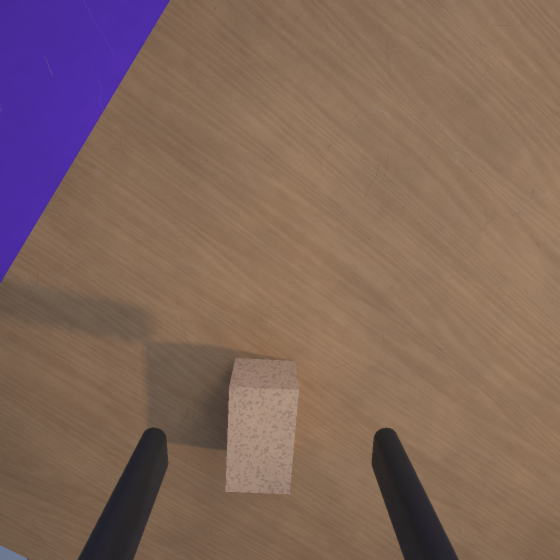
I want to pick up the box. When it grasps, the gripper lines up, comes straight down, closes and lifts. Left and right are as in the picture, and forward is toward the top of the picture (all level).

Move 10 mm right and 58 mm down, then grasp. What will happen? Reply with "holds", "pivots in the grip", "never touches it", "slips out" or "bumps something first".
holds

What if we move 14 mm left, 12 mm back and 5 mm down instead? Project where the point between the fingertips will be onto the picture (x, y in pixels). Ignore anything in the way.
[235, 467]

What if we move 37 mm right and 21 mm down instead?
[356, 414]

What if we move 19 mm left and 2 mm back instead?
[220, 455]
